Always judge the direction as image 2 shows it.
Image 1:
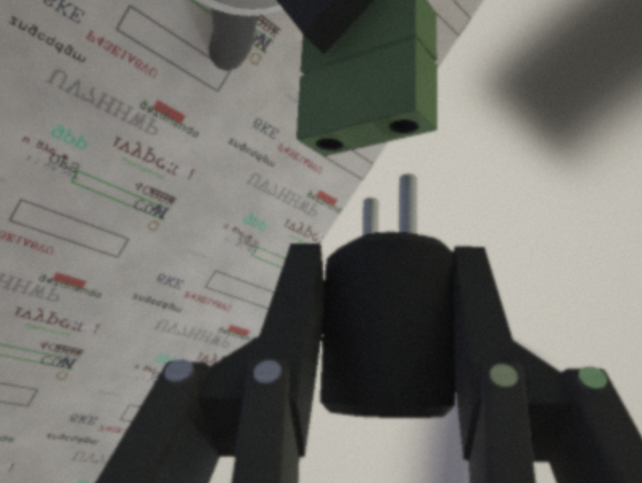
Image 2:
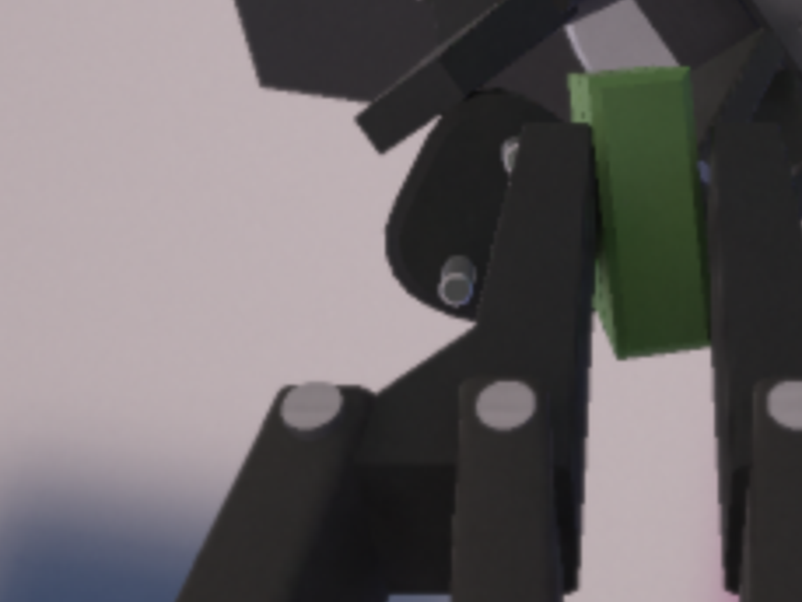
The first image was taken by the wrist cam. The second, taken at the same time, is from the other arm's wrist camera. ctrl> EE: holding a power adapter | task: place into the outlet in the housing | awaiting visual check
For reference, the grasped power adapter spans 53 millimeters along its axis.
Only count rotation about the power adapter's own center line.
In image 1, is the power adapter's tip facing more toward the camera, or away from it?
away

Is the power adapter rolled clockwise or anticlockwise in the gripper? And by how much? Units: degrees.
28.3° anticlockwise
